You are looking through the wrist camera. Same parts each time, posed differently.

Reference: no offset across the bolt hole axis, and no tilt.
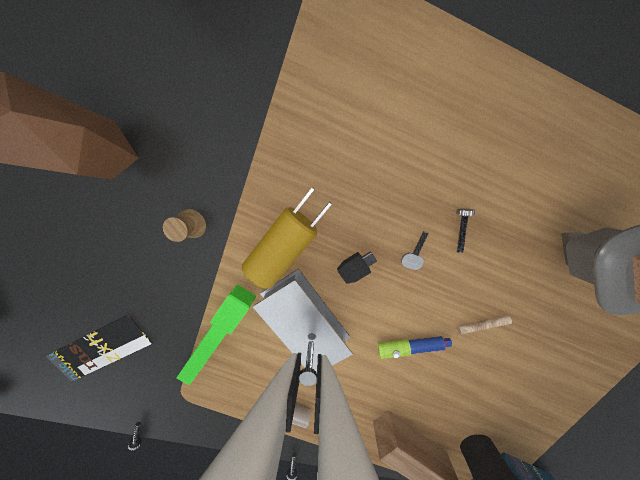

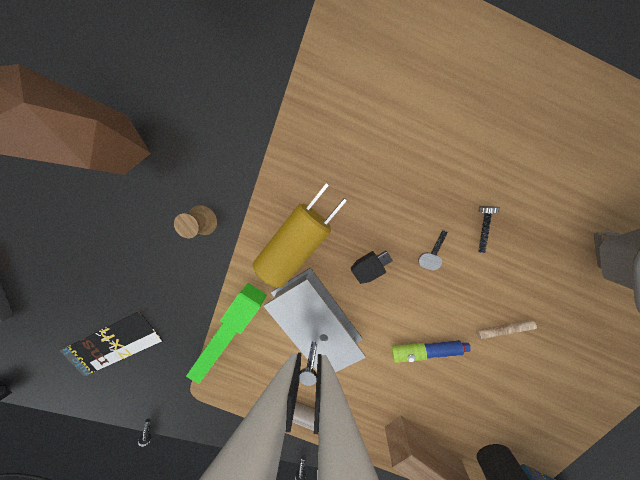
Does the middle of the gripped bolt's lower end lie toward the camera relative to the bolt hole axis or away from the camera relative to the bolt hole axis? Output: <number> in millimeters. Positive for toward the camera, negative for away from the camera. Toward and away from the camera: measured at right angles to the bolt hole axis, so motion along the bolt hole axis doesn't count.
-3.0

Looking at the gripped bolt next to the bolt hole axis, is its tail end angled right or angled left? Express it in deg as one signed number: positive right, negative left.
-3

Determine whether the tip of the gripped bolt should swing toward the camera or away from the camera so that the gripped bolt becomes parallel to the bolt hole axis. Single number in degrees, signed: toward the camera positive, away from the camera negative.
0

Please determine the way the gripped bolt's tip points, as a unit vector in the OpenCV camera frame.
[0.11, -0.29, 0.95]

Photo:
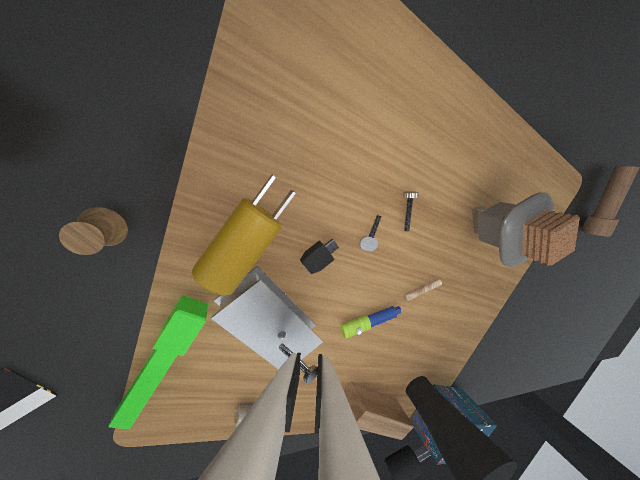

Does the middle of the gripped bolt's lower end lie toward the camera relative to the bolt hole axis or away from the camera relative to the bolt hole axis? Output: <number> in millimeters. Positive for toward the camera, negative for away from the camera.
-2.8

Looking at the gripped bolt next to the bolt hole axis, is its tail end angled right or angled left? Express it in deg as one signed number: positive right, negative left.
28

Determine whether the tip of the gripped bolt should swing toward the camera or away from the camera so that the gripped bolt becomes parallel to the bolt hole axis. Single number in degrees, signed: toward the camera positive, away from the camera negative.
-11

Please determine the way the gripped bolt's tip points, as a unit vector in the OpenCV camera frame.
[-0.74, -0.35, 0.58]

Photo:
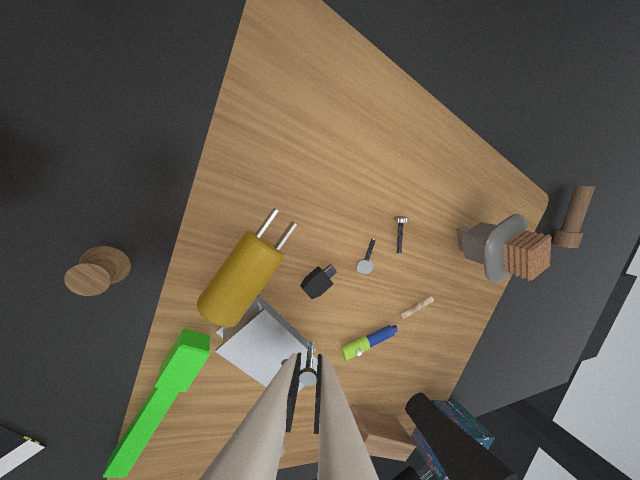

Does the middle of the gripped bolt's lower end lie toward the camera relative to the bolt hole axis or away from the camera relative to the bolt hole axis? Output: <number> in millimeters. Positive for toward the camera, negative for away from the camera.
4.6

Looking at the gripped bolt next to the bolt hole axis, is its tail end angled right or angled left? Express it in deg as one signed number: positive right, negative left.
-23

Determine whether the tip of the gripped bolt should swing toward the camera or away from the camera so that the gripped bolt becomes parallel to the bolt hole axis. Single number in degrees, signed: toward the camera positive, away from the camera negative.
8

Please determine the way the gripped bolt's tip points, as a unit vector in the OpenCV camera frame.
[0.03, -0.29, 0.96]

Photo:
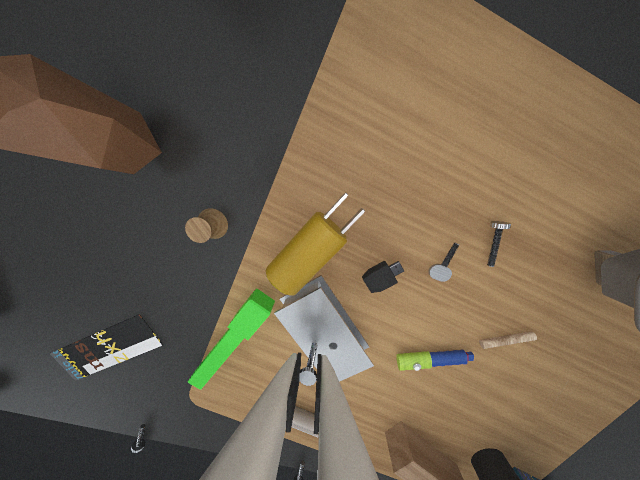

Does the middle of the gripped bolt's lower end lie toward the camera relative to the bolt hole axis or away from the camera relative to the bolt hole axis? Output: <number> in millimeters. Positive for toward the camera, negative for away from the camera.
1.4

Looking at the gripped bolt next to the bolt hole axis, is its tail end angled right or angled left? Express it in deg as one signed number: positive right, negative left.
-5

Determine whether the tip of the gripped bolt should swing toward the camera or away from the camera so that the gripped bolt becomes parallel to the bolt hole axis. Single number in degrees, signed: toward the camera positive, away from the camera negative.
3

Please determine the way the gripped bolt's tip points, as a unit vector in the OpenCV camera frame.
[0.12, -0.25, 0.96]

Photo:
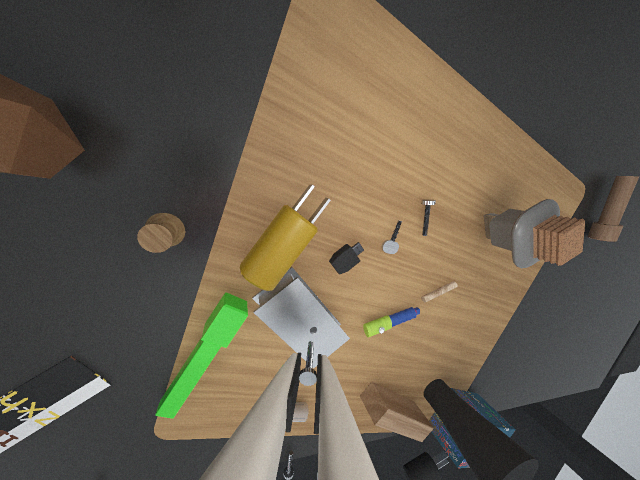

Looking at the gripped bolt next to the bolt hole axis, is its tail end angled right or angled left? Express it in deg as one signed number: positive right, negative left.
-18

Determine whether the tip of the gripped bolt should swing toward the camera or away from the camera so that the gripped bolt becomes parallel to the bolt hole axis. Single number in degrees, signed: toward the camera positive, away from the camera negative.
7

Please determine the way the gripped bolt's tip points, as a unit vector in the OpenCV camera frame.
[0.03, -0.29, 0.96]
